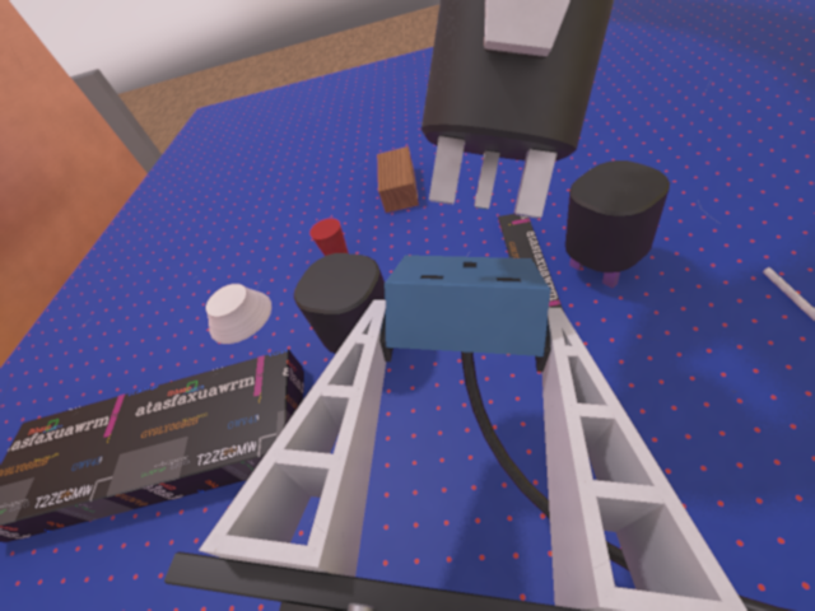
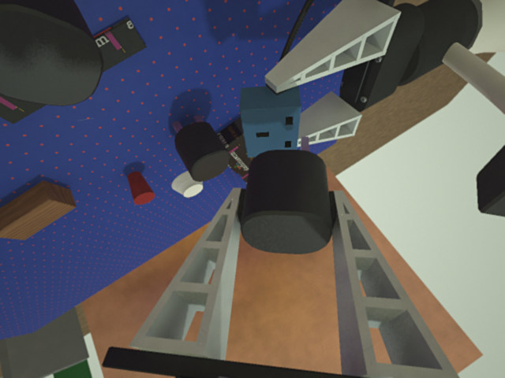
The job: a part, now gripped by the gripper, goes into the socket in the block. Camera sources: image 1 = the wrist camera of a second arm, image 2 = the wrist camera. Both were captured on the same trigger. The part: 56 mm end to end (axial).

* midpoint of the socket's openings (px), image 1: [469, 270]
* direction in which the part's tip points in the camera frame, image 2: [0.10, -0.78, 0.62]
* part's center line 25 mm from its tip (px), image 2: [286, 186]
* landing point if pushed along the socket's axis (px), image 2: [285, 130]
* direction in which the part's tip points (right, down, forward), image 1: [-0.15, 0.95, 0.27]
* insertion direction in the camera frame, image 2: [0.01, -0.86, 0.51]
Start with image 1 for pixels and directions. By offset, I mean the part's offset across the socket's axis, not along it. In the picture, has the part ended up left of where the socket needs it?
No
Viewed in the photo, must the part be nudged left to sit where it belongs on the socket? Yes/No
Yes
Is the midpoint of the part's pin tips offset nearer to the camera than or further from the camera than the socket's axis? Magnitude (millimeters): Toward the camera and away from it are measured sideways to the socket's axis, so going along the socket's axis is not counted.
7 mm nearer
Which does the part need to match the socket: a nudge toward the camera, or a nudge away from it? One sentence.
It needs a nudge away from the camera.
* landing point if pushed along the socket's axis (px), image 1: [478, 276]
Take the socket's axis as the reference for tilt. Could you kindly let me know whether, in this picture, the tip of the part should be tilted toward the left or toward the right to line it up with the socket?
The tip should be tilted toward the right.
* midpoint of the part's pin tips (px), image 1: [482, 209]
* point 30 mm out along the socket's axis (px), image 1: [474, 169]
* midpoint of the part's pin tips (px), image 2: [287, 154]
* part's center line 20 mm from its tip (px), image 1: [497, 132]
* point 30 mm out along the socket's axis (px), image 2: [275, 171]
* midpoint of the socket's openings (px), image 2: [274, 134]
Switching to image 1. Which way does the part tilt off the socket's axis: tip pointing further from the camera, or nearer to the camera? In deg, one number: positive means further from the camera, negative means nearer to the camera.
-5
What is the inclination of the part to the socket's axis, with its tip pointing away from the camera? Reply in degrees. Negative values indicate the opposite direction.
-5
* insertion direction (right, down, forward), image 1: [0.00, 0.94, 0.33]
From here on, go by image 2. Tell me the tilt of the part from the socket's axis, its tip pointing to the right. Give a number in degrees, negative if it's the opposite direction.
4
